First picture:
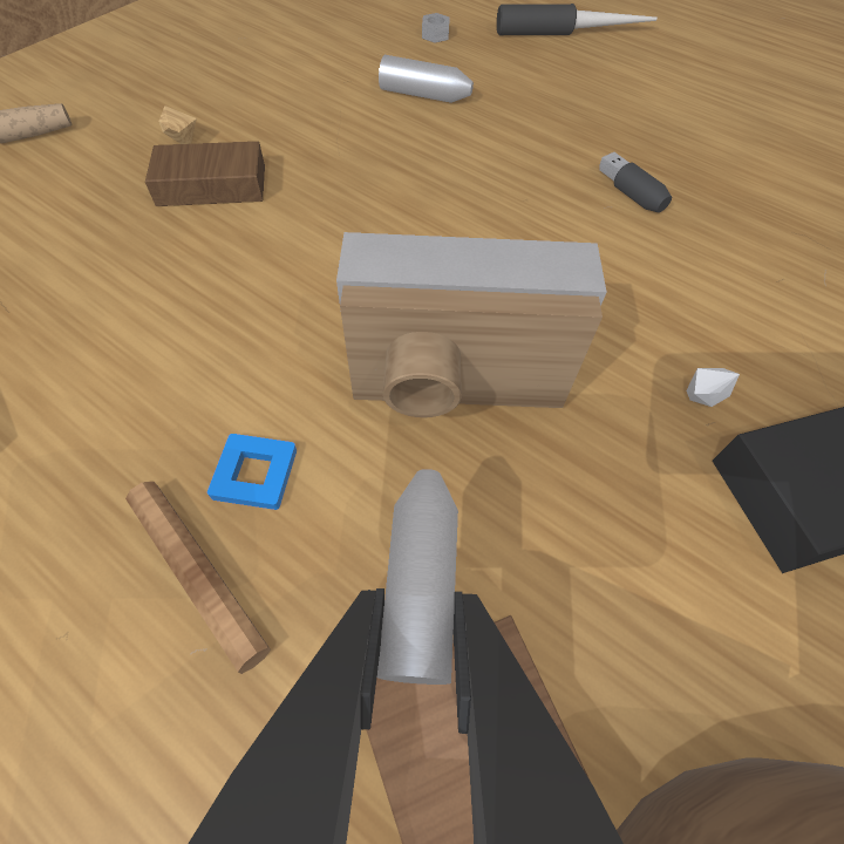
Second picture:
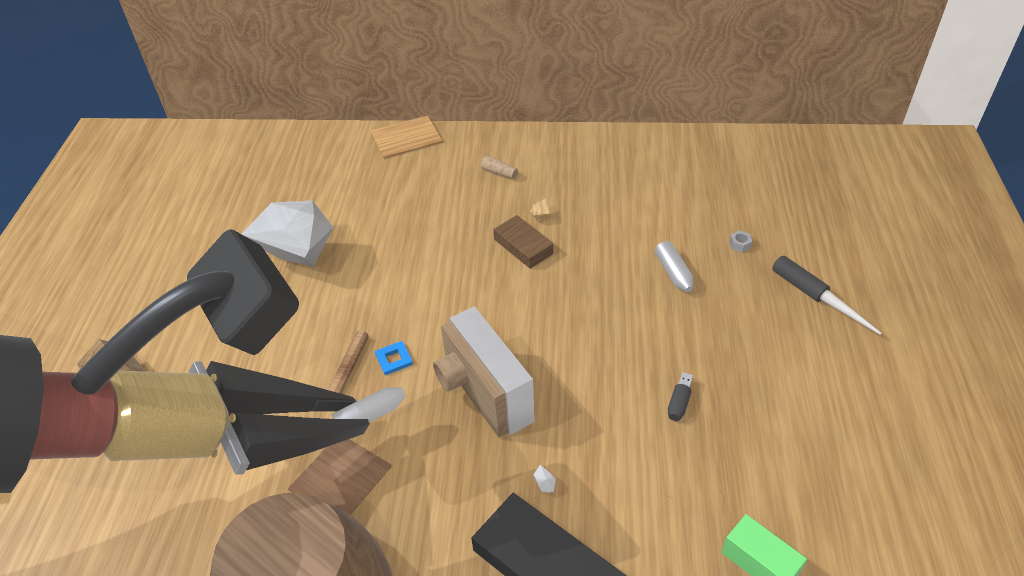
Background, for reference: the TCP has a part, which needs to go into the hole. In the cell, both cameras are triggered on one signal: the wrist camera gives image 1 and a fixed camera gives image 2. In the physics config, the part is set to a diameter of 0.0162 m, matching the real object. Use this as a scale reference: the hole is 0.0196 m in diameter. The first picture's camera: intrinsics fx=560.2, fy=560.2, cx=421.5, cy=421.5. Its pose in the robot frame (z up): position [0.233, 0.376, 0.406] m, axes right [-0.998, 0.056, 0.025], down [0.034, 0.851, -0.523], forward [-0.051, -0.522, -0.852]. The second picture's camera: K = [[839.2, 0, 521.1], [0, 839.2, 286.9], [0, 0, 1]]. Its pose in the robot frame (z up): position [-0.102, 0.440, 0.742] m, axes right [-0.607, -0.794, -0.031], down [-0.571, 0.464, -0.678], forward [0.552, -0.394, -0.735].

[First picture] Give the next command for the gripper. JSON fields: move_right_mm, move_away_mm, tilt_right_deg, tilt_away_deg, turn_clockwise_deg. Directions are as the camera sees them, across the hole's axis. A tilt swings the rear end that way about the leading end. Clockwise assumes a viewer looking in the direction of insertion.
{"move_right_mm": -2.7, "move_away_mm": 7.9, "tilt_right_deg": 2, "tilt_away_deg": -2, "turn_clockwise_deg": 0}
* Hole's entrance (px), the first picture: (421, 397)
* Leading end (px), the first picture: (428, 474)
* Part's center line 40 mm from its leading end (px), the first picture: (417, 635)
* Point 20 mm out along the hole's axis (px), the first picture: (419, 456)
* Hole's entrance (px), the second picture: (440, 377)
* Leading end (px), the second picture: (403, 391)
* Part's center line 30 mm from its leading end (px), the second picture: (363, 411)
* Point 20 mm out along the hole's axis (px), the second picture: (415, 389)
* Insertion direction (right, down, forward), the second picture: [0.84, -0.41, 0.34]
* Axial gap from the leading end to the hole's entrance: 29.5 mm
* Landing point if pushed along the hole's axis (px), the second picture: (441, 372)
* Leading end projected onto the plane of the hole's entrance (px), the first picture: (431, 382)
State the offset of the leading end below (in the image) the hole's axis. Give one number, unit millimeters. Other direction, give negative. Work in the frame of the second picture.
-2.5
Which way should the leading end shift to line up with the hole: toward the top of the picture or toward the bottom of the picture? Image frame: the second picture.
Down
